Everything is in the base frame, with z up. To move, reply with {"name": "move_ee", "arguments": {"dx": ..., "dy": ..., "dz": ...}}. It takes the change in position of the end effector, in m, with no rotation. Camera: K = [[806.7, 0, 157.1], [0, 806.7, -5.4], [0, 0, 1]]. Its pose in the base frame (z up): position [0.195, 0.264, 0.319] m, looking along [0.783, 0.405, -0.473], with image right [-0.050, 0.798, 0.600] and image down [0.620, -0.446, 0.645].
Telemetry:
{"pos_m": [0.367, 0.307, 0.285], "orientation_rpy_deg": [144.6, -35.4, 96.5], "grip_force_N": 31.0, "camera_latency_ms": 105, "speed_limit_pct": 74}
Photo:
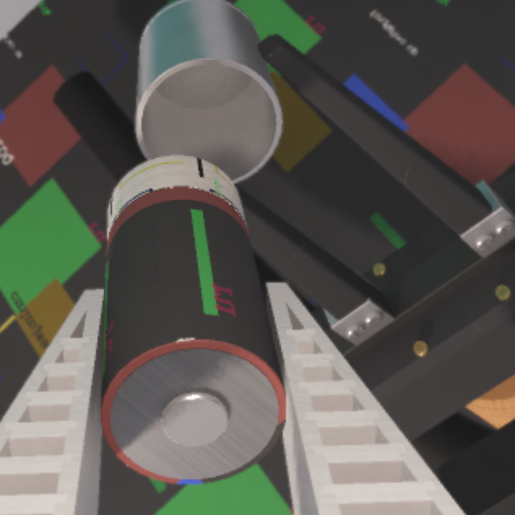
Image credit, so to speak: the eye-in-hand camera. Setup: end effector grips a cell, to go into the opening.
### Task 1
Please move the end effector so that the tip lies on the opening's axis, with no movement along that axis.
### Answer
{"name": "move_ee", "arguments": {"dx": -0.016, "dy": 0.012, "dz": -0.003}}
